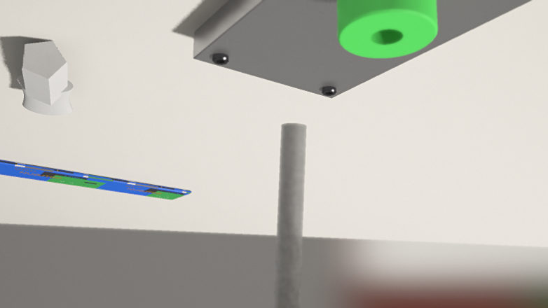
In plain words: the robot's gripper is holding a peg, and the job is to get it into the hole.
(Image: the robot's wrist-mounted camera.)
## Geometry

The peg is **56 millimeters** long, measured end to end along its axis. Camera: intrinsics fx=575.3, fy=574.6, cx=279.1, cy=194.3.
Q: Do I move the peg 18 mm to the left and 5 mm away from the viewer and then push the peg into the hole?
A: No. That move goes the wrong way. Swing the peg's tail end 3 degrees to the right and 8 degrees toward the viewer, pivoting on its tip. Move the peg 18 mm to the right and 5 mm away from the viewer. Then push it straight in.
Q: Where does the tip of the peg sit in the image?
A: (293, 125)
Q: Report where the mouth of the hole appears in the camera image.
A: (386, 37)
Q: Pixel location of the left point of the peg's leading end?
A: (281, 125)
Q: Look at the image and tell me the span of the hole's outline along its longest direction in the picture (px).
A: 32 px
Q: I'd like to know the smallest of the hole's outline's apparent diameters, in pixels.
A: 15 px
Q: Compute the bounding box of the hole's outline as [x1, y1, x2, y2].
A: [370, 29, 403, 44]
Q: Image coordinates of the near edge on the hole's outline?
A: (388, 29)
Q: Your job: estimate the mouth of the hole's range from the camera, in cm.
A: 11.9 cm
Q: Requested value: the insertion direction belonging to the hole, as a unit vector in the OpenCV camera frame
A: [0.01, -0.98, 0.22]
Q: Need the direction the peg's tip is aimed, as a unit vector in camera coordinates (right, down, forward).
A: [0.04, -1.00, 0.08]
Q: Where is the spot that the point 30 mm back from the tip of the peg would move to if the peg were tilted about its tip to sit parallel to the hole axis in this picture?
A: (292, 290)
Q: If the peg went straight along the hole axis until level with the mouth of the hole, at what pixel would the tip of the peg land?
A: (294, 29)
